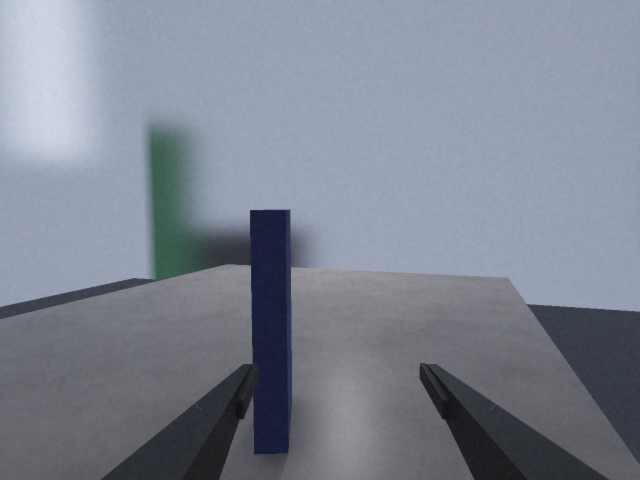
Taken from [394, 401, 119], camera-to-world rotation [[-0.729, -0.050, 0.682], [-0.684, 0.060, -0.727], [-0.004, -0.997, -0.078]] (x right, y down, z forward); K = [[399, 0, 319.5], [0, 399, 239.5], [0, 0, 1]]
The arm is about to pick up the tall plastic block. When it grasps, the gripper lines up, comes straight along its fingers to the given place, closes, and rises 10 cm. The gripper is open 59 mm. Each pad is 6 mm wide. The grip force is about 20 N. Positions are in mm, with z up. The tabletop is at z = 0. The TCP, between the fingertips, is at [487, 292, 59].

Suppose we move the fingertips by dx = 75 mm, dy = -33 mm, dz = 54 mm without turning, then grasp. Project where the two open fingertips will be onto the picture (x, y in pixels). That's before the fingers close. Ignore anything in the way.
[219, 219] and [327, 219]

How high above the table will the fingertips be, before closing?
113 mm

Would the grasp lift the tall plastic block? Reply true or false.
true

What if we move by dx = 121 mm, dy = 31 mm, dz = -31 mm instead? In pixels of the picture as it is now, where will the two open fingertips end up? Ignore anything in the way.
[68, 382] and [180, 382]

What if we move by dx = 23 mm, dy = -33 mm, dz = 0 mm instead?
[285, 336] and [410, 335]

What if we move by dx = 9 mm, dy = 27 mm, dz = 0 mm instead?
[179, 387] and [355, 387]

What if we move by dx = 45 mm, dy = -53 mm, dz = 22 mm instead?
[285, 278] and [395, 278]
